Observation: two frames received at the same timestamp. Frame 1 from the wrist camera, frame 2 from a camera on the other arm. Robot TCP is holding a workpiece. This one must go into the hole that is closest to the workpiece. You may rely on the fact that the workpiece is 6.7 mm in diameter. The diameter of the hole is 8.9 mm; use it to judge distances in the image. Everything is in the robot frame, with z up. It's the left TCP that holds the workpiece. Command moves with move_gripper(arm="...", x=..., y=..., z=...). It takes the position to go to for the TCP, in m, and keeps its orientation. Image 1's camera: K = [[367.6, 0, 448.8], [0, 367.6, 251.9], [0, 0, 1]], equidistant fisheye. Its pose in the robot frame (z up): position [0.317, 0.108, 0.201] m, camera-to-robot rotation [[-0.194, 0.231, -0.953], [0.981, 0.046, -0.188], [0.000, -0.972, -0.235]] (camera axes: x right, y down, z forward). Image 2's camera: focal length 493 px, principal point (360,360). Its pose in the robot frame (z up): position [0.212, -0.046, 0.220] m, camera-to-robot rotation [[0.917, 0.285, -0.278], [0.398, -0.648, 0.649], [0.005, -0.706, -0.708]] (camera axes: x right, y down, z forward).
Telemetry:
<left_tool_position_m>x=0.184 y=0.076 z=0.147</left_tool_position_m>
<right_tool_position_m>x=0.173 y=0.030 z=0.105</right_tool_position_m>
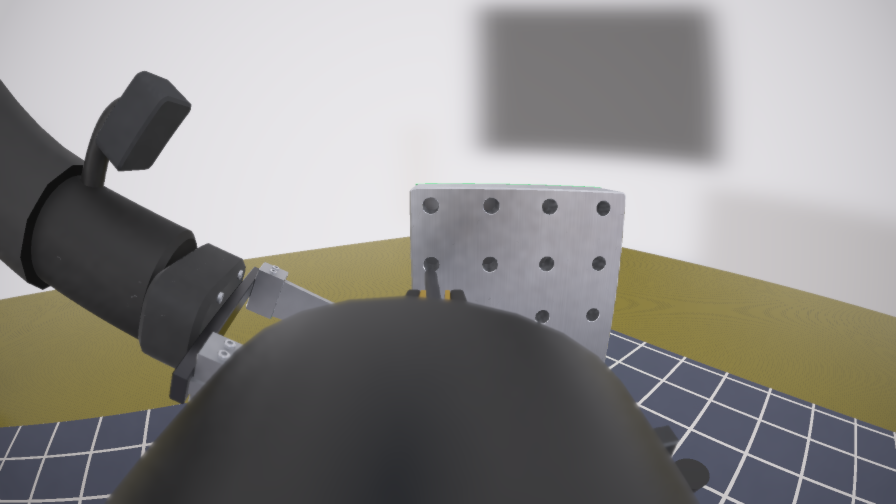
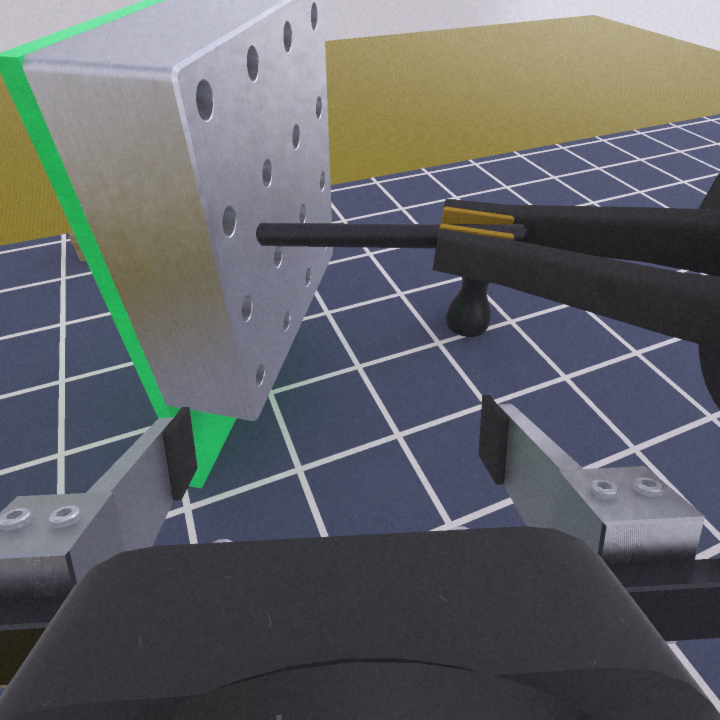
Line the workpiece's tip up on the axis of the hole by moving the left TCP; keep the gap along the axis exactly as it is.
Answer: move_gripper(arm="left", x=0.184, y=0.076, z=0.150)
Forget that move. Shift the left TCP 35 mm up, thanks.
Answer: move_gripper(arm="left", x=0.184, y=0.076, z=0.182)
